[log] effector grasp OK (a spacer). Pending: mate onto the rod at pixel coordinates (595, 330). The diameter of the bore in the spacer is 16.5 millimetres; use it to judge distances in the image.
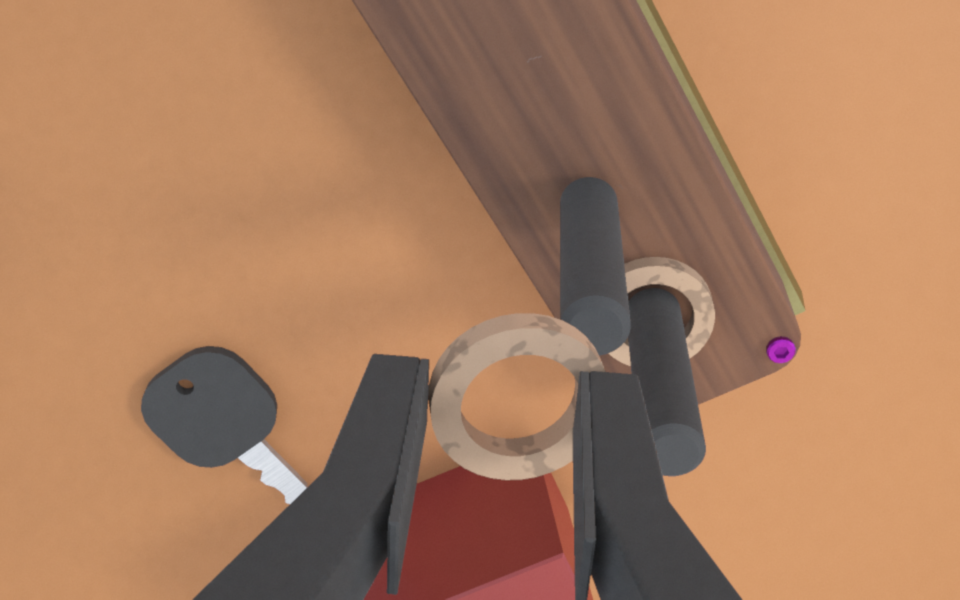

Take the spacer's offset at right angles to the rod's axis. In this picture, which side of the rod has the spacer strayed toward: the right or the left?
It has strayed toward the left.
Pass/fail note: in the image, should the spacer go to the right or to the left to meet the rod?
To the right
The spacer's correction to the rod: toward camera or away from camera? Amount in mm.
Away from camera, 5.5 mm.
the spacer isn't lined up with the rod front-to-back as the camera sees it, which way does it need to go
back, away from the camera
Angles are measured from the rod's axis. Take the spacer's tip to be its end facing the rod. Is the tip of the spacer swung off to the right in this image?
No.
